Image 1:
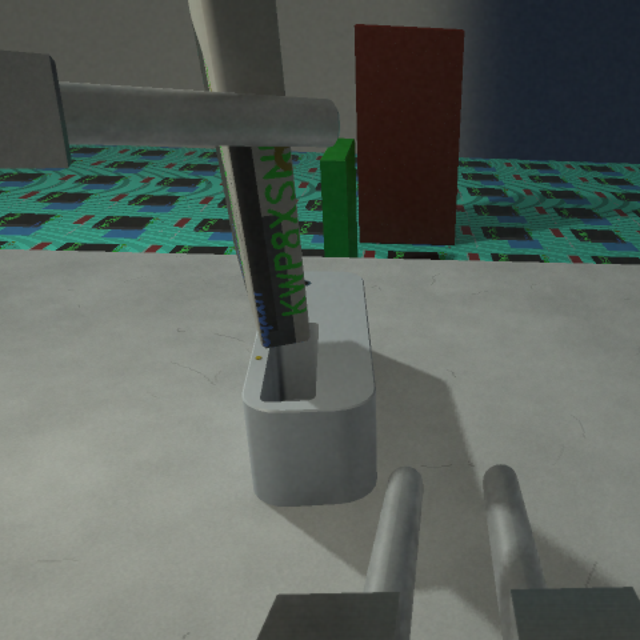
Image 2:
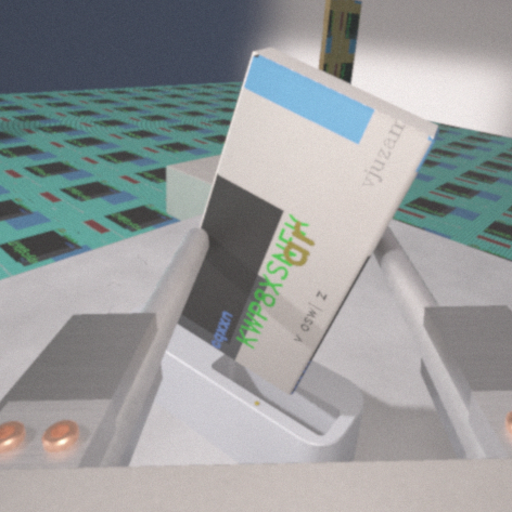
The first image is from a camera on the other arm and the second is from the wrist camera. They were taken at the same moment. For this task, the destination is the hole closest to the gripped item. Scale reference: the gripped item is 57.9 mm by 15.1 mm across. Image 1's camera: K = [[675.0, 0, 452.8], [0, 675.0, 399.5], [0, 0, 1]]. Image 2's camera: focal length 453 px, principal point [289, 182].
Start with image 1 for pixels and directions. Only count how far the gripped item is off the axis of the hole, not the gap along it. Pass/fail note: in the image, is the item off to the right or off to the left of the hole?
Off to the left
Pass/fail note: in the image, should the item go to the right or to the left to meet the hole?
To the right
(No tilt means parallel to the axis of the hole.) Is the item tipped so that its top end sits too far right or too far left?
left
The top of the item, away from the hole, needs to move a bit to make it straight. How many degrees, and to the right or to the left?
2° to the right
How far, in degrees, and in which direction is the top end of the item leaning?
2° to the left
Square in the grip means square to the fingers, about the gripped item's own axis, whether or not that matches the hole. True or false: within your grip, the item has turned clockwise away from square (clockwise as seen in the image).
True
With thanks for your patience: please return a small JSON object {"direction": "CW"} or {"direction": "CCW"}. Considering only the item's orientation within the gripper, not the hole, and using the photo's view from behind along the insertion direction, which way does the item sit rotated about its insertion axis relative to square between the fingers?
{"direction": "CW"}
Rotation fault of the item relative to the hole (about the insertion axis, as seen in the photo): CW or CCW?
CCW
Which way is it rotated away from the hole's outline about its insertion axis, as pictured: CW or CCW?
CCW
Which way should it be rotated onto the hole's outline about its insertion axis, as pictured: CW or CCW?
CW
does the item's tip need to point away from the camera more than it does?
no
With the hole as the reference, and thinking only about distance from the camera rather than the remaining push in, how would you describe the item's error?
Further from the camera than the target
